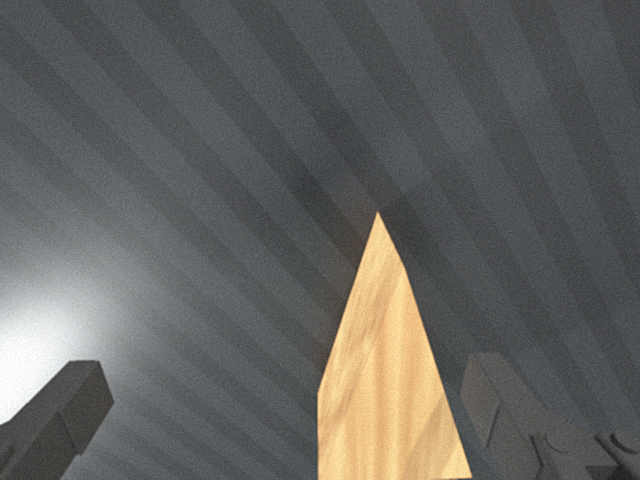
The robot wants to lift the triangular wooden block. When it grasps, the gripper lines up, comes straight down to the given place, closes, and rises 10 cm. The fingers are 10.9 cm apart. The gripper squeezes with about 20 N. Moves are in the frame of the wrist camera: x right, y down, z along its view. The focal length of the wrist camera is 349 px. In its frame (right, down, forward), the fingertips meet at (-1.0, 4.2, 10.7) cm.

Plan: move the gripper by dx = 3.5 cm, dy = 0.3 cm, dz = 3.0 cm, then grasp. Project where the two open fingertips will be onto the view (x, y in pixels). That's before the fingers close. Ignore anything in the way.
(243, 357) and (521, 352)

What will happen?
It's held firmly, and lifts cleanly.

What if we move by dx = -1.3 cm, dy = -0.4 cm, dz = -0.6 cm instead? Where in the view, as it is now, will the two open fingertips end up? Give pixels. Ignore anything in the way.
(50, 374) and (427, 367)

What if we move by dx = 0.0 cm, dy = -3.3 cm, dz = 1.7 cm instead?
(136, 268) and (444, 263)

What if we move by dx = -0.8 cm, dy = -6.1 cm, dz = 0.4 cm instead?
(90, 182) and (434, 177)

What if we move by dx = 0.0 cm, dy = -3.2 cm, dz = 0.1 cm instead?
(109, 277) and (463, 271)

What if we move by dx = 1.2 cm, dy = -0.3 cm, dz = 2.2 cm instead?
(176, 350) and (471, 344)

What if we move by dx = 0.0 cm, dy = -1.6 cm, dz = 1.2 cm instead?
(130, 319) and (449, 313)
